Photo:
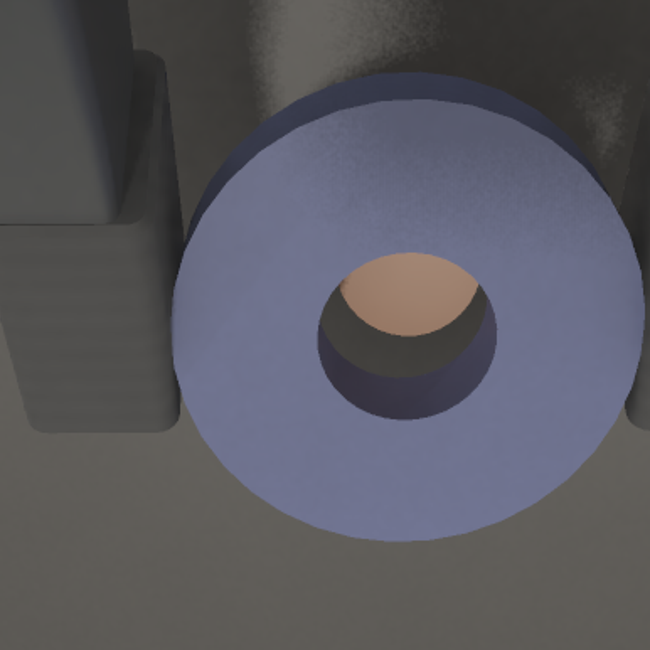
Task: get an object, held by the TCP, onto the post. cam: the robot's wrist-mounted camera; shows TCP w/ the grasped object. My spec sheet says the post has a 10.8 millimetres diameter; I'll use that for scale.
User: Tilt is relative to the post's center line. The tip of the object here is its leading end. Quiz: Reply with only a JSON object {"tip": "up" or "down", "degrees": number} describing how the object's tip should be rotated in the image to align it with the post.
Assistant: {"tip": "down", "degrees": 11}
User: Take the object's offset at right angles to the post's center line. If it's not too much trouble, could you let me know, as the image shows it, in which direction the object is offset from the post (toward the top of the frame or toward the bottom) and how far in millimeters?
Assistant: Toward the bottom of the frame, 1.8 mm
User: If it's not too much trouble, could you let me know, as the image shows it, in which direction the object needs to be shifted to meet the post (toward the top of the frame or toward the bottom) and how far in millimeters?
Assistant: Toward the top of the frame, 1.8 mm
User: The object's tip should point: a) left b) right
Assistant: b
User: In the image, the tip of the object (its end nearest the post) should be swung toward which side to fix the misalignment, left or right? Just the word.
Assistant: right
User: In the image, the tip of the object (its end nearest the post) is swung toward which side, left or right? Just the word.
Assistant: left
